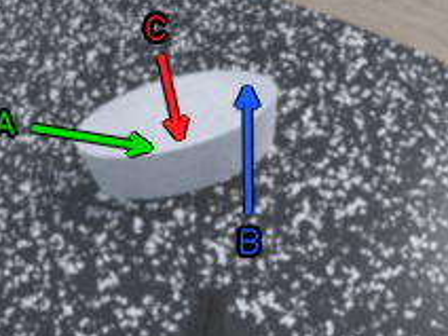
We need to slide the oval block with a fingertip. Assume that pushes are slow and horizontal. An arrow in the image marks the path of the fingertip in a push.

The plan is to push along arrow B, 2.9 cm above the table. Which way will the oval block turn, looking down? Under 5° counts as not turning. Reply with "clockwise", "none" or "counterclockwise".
counterclockwise

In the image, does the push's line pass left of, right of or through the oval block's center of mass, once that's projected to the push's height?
Right of it

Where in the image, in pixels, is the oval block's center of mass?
(180, 135)
